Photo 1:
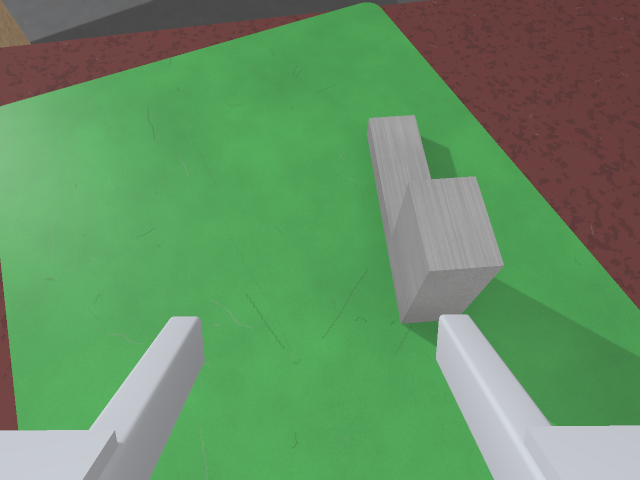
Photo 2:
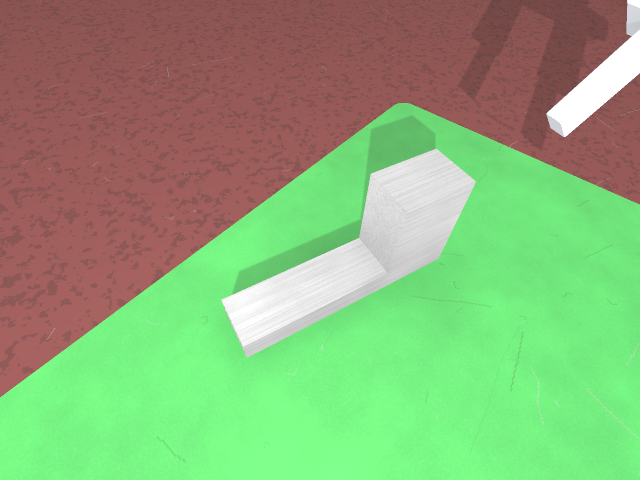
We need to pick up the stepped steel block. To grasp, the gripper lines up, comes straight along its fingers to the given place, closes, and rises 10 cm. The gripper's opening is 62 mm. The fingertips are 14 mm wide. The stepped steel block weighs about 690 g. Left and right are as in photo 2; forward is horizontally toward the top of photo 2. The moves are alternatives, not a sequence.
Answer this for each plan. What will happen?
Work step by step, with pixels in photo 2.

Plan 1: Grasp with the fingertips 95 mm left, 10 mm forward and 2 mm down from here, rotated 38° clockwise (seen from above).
Open fingertips: (355, 218) and (376, 113)
Their height above the table: 79 mm
Way in: clear.
Between the pads: nothing. They close 22 mm to the side of it.
Answer: The fingers miss it, and close on air.

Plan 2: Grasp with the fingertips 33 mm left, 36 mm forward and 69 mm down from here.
Open fingertips: (423, 191) and (493, 267)
Their height above the table: 12 mm
Way in: clear.
Between the pads: nothing. They close 14 mm to the side of it.
Answer: The fingers miss it, and close on air.

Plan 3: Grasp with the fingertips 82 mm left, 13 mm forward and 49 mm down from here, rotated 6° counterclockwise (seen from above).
Open fingertips: (344, 192) and (423, 278)
Their height above the table: 33 mm
Way in: clear.
The fingers overlap it by 44 mm from their tips.
Width at the pads: 26 mm
Once gripped, the pads press on it head-on.
Weight: about 690 g
Center of mass: (377, 243)
The pads can hold that.
Answer: It's held firmly, and lifts cleanly.
